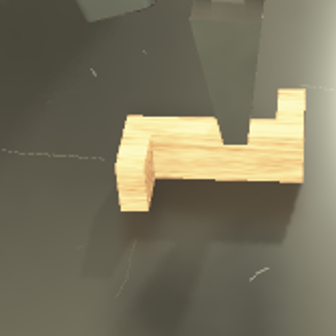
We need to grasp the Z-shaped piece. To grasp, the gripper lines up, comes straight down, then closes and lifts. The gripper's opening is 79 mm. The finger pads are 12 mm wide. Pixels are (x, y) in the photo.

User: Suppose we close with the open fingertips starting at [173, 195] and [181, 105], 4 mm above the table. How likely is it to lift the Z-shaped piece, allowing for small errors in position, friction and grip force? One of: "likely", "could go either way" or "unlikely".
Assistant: likely
